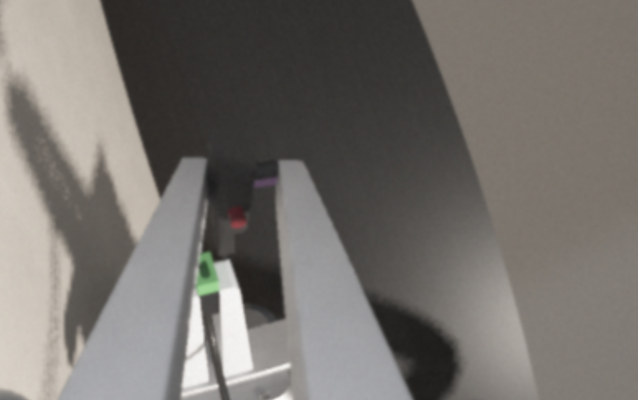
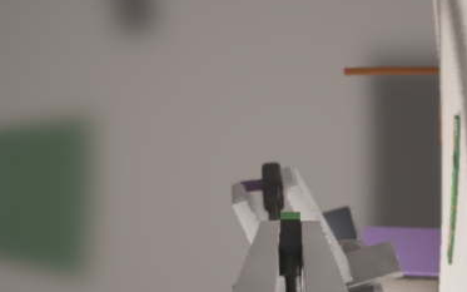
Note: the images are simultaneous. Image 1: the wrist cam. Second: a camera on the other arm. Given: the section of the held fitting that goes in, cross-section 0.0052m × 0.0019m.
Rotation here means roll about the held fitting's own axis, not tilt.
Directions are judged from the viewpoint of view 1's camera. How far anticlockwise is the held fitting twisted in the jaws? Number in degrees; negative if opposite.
15

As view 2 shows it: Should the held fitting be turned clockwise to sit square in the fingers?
no
